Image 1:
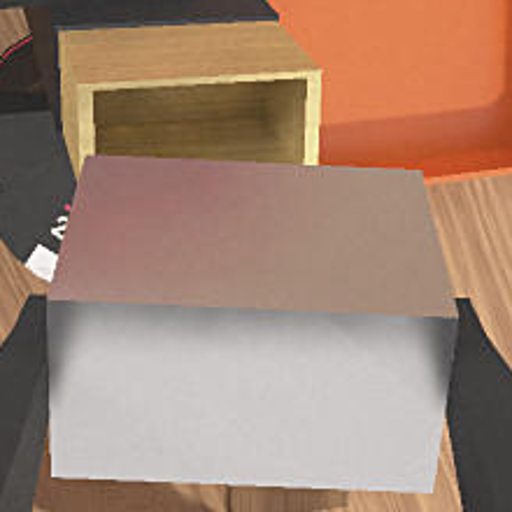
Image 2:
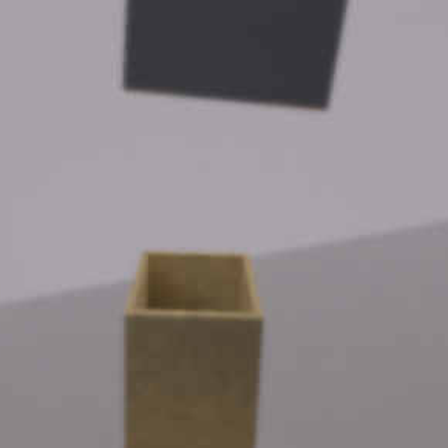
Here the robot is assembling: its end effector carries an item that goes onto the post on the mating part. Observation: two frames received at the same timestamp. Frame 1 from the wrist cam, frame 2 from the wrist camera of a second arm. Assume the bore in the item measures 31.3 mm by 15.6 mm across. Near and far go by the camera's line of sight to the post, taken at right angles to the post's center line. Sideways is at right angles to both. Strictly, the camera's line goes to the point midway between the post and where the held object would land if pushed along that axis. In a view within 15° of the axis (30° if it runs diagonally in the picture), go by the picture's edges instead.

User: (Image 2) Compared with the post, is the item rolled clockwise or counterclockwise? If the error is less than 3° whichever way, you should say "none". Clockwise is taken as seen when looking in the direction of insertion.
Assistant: none
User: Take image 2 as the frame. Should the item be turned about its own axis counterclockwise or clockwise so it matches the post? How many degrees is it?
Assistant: counterclockwise, 1°
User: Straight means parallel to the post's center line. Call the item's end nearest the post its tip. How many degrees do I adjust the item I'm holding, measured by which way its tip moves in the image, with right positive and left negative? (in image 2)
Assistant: 4°
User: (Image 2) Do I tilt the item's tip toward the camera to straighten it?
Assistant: Yes.
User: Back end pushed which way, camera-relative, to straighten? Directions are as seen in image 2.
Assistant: Away from the camera.
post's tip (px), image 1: [201, 133]
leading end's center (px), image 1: [249, 240]
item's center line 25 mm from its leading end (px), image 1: [247, 379]
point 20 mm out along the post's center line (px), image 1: [238, 198]
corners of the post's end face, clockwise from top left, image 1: [77, 84], [321, 70], [317, 177], [81, 196]
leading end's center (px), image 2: [227, 53]
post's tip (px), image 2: [194, 279]
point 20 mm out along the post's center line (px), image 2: [200, 102]
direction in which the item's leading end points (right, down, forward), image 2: [-0.08, 0.80, 0.60]
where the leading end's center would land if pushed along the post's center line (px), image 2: [218, 280]
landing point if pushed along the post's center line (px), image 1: [202, 154]
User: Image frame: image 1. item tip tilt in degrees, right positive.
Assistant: 14
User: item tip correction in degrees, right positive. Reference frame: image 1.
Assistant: -14
